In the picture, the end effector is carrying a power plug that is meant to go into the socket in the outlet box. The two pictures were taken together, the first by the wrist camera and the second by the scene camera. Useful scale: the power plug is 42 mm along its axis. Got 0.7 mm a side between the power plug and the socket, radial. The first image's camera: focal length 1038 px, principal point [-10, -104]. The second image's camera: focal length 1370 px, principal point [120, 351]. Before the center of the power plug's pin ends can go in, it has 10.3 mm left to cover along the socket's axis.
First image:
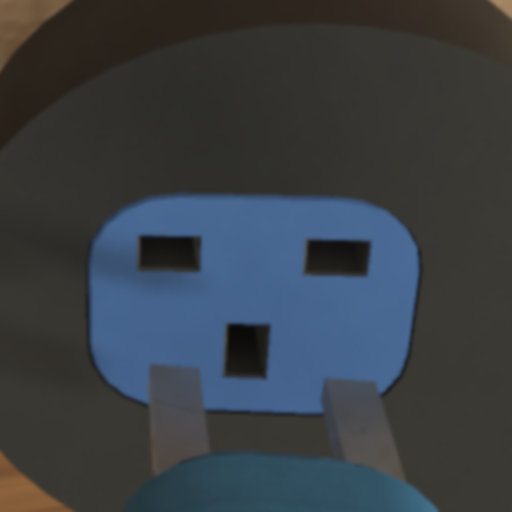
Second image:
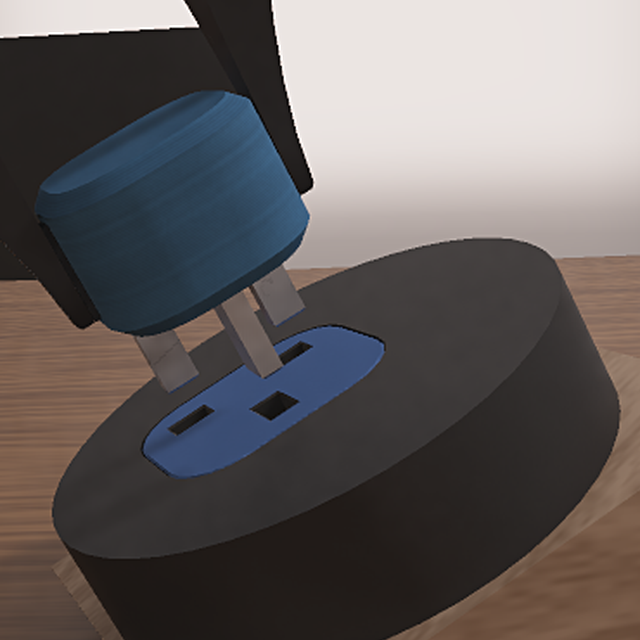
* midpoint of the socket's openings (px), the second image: [258, 397]
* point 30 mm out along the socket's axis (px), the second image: [178, 253]
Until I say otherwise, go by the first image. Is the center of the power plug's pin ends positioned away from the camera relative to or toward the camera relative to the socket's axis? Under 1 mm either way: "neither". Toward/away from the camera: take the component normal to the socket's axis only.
away
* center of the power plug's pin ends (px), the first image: [251, 434]
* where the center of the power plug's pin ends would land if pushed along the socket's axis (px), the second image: [280, 411]
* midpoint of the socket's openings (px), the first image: [248, 310]
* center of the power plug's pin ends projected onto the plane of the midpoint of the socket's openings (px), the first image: [241, 370]
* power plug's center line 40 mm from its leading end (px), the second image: [137, 153]
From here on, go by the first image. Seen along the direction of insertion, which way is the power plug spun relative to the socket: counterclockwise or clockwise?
It's spun clockwise.
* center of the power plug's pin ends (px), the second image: [252, 360]
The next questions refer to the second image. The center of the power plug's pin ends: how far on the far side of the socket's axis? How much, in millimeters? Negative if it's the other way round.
-11.0
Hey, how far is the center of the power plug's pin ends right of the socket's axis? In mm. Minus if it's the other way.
2.1
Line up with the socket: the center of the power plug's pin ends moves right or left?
left
